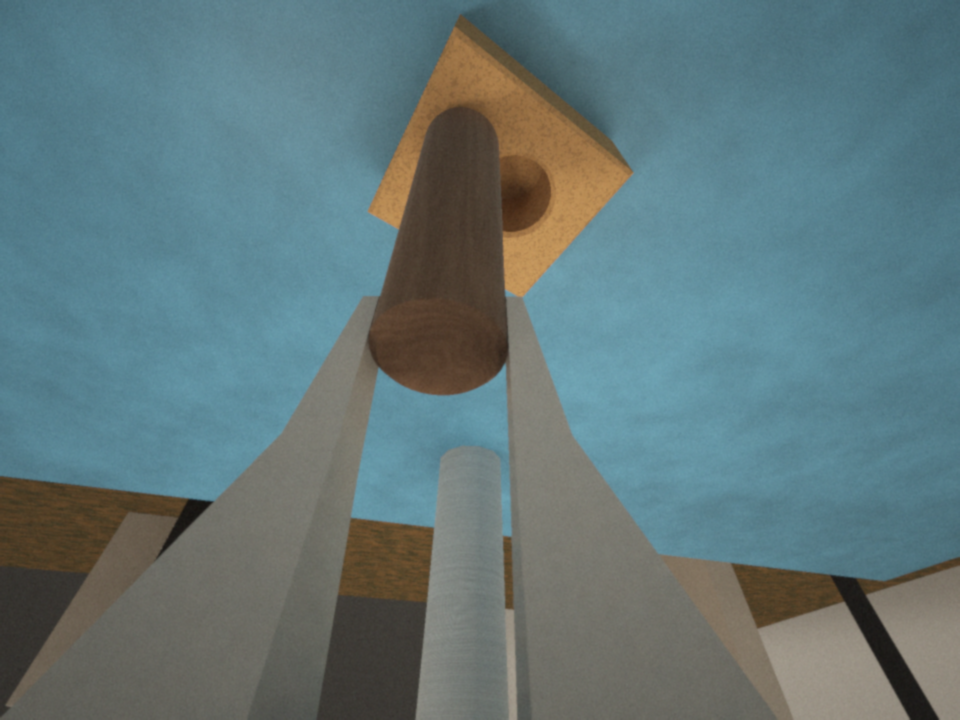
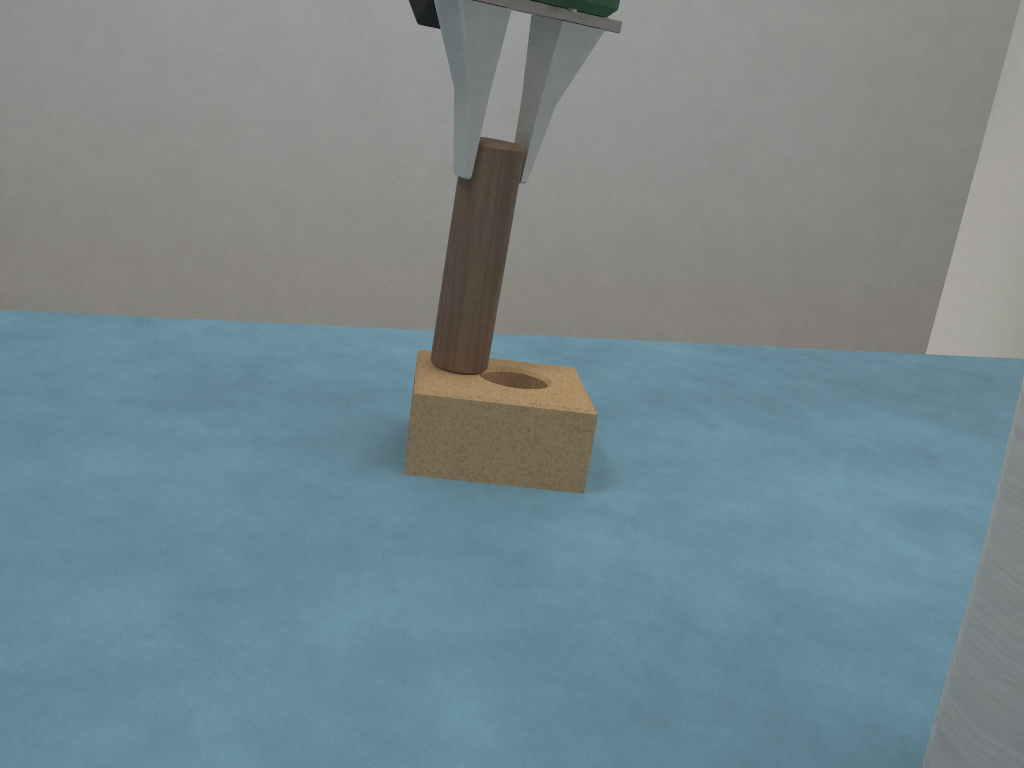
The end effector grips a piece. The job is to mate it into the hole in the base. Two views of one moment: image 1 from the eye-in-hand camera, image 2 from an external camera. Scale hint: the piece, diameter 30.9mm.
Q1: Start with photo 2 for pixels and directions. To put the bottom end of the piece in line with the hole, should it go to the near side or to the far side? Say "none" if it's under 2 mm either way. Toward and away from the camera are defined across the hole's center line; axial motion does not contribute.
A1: near side
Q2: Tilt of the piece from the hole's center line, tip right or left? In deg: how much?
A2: left, 1.6°
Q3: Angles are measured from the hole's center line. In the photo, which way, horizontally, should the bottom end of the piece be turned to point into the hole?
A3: Right
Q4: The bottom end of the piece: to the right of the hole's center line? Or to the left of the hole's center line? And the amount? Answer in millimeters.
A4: left, 30.8 mm
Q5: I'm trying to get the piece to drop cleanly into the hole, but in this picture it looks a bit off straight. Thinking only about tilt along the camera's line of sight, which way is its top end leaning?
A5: Toward the camera
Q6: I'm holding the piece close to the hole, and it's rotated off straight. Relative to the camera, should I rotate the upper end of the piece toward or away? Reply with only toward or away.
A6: away
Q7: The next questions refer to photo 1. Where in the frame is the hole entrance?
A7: (512, 198)
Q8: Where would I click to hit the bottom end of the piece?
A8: (461, 147)
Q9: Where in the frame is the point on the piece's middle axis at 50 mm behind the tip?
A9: (455, 206)
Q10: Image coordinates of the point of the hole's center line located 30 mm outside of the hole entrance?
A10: (515, 229)
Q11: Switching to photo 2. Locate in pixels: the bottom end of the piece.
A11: (458, 366)
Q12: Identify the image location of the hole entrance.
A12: (515, 377)
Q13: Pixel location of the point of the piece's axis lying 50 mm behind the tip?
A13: (473, 275)
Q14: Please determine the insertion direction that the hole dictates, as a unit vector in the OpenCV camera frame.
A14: [-0.14, 0.95, 0.28]
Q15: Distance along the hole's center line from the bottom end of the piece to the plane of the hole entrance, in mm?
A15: 0.9 mm
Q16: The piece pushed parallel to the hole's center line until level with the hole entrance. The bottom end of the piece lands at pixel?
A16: (458, 368)
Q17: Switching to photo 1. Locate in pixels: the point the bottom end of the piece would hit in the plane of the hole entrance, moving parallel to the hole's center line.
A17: (461, 146)
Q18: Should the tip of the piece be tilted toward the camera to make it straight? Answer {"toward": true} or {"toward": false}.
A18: {"toward": false}
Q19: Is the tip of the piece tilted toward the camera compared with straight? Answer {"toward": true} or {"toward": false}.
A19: {"toward": true}
